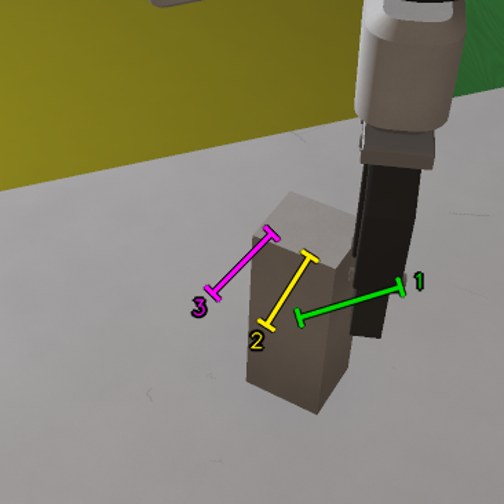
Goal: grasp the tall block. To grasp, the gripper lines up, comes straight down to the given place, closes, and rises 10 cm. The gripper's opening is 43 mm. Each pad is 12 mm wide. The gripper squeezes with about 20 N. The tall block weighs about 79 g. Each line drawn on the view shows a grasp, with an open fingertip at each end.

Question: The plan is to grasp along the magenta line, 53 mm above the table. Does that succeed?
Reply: No
